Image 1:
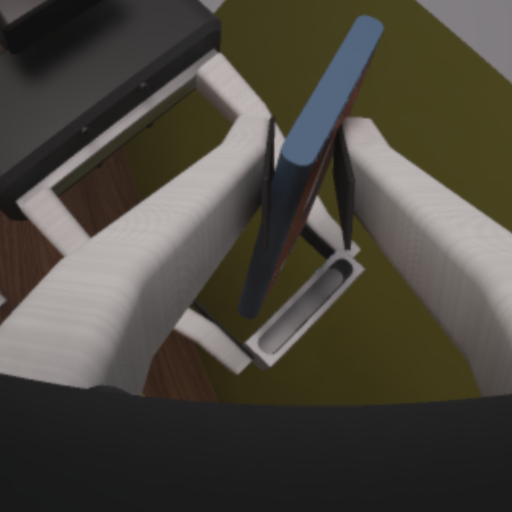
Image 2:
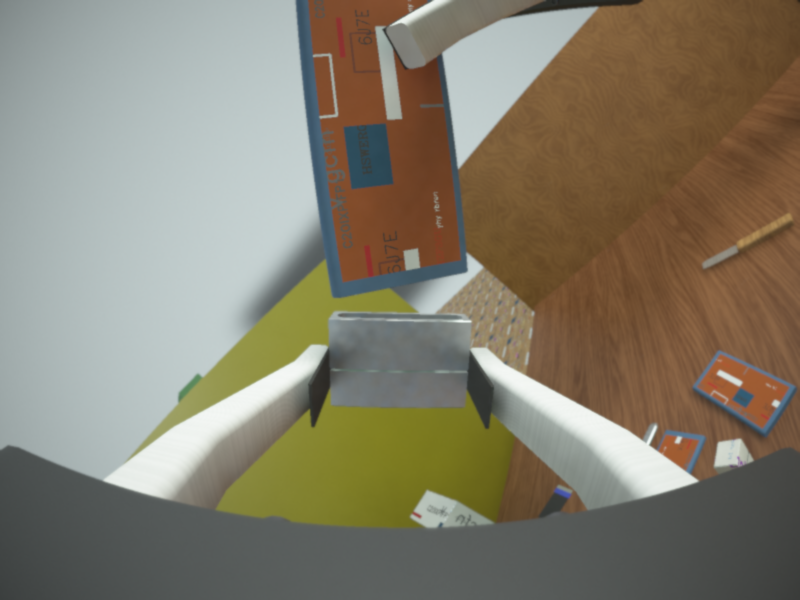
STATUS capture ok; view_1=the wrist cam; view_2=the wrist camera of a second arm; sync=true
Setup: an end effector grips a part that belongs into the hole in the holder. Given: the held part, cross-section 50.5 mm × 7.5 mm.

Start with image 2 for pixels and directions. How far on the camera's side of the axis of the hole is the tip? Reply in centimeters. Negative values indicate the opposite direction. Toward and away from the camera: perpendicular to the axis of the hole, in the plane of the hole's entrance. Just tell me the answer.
+2.08
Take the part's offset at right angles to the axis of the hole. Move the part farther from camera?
Yes
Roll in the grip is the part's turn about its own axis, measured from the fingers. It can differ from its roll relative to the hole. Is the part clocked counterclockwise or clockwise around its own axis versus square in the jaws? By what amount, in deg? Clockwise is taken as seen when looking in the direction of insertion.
Clockwise, 24 deg
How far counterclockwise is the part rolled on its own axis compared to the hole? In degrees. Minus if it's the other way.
+17
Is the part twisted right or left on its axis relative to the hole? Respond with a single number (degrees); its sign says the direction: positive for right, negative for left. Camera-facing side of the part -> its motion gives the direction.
+17
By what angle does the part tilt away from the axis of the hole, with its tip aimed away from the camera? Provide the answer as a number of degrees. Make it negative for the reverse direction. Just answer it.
+6
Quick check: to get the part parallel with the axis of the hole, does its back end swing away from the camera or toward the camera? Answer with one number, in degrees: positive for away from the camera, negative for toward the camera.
+6
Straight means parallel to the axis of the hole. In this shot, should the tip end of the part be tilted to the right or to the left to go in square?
It should be tilted to the left.
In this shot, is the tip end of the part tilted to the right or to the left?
It's tilted to the right.
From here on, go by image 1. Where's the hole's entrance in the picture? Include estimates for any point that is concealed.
[306, 305]
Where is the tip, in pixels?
[273, 262]
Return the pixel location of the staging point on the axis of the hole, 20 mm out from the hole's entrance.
[315, 298]
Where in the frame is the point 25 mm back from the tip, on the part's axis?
[283, 235]
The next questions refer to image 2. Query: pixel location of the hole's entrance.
[400, 316]
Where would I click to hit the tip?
[402, 282]
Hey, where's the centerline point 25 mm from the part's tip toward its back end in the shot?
[394, 211]
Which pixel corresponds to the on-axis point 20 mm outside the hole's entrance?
[401, 267]
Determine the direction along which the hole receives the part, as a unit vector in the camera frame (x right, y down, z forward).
[-0.02, 0.98, 0.17]
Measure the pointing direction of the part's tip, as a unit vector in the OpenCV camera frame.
[0.12, 0.95, 0.28]
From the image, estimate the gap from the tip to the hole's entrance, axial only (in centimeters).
1.66 cm
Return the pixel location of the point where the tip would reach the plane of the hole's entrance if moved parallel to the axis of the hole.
[401, 328]
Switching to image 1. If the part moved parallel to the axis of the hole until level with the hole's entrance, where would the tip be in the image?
[269, 270]
